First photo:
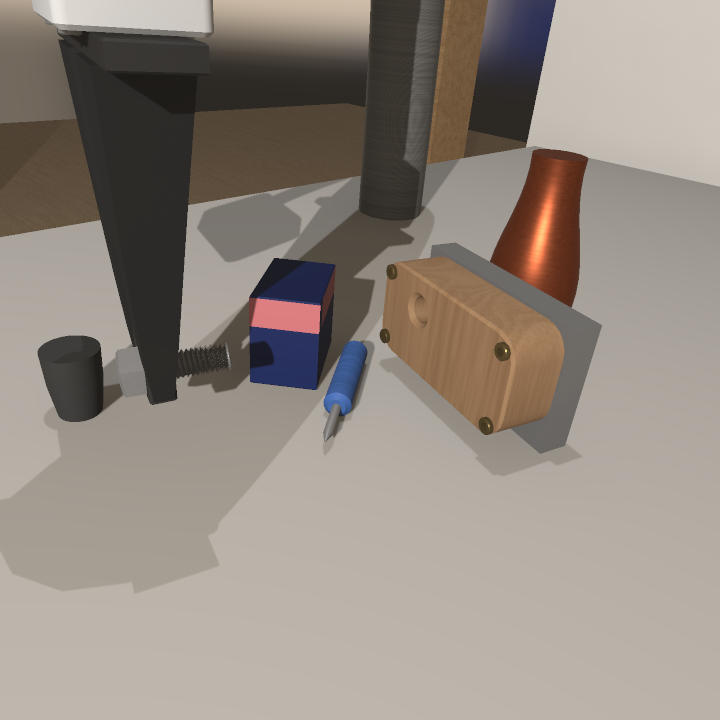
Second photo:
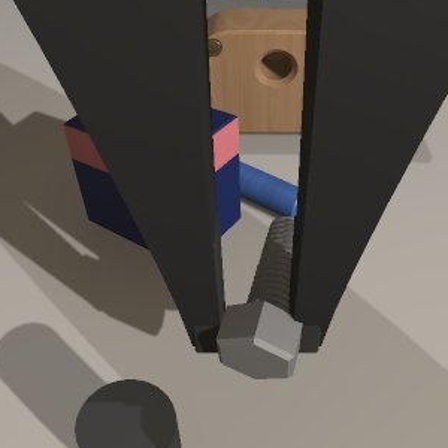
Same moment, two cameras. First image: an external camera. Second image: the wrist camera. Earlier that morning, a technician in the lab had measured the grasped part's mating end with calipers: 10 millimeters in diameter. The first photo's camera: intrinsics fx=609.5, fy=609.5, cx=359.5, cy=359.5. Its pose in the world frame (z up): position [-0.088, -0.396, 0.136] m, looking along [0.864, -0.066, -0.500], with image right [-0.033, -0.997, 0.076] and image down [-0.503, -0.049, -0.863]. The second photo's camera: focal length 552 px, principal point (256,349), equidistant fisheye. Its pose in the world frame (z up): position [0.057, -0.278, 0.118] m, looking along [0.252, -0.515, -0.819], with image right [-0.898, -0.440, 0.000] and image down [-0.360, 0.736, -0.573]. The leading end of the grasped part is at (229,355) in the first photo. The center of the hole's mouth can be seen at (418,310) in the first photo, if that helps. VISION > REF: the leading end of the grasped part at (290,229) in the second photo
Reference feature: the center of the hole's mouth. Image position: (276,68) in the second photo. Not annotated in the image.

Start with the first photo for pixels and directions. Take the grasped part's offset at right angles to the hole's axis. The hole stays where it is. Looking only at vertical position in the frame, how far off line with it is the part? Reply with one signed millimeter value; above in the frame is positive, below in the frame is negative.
-4.4 mm
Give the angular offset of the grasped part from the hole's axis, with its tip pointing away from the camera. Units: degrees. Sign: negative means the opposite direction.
-15.5
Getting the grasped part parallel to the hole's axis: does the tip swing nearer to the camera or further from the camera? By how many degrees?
15.5° further
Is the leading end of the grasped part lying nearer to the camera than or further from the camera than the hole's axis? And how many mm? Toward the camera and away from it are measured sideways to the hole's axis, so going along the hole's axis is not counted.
0.9 mm further
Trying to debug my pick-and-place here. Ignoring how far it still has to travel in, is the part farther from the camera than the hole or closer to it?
Farther
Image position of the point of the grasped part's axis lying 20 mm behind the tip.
(169,365)
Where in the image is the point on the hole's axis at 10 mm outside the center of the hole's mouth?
(396,314)
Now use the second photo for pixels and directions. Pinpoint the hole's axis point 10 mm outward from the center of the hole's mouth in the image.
(277,81)
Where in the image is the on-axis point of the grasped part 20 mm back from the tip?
(271,300)
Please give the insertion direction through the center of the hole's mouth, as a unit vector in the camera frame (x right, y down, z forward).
[0.00, -0.82, 0.57]
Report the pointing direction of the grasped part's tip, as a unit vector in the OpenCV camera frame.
[0.24, -0.86, 0.45]
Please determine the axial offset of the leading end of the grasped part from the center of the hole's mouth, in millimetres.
75.9
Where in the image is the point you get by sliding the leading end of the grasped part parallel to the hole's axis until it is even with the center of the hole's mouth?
(280,79)
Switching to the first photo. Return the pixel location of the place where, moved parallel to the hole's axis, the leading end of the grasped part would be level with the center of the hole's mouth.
(418,321)
